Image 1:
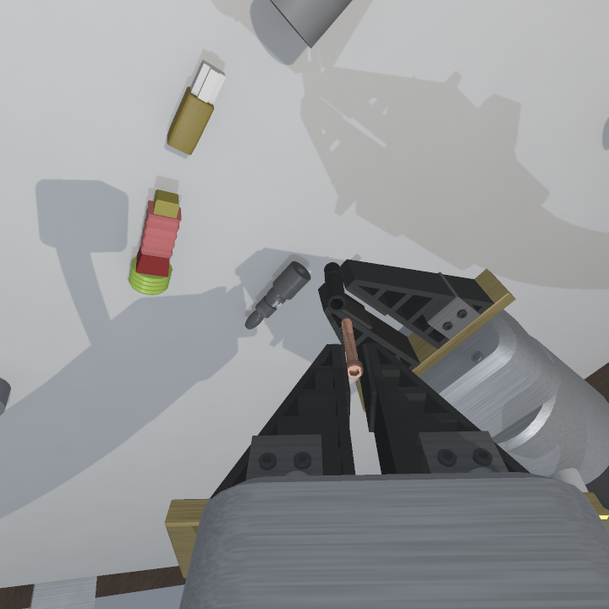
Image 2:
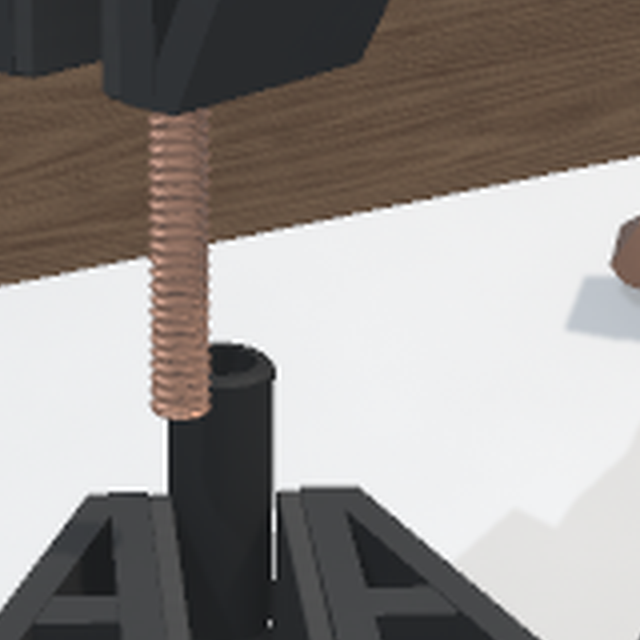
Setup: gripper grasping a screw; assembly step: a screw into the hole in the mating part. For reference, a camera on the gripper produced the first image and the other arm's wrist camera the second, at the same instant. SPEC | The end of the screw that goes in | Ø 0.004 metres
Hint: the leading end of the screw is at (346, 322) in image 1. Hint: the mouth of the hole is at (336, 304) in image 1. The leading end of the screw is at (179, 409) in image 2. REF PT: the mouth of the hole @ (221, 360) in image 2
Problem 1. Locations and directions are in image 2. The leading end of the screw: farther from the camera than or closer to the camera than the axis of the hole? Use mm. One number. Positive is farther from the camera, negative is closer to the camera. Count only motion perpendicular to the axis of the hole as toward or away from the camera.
-8.6
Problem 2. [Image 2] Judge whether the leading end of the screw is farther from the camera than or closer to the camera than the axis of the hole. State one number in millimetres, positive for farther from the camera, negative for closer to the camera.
-8.6
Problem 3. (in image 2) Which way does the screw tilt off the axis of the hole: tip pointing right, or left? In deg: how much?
0°
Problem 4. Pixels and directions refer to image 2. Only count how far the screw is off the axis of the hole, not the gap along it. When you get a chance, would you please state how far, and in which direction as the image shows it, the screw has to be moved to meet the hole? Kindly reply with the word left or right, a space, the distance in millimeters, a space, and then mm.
right 2.8 mm
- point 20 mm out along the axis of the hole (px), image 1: (340, 333)
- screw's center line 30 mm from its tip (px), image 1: (354, 371)
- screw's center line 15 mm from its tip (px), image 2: (179, 192)
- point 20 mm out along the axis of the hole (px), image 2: (222, 82)
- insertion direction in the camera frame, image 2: [0.03, 0.94, 0.33]
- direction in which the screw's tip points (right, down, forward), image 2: [0.03, 0.94, 0.33]
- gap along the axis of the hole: 0.1 mm
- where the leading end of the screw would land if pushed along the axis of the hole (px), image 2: (179, 411)
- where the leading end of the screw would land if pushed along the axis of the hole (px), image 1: (346, 321)
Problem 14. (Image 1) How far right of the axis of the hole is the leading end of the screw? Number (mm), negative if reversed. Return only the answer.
2.7
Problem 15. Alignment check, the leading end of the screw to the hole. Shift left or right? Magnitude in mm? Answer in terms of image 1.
left, 2.7 mm
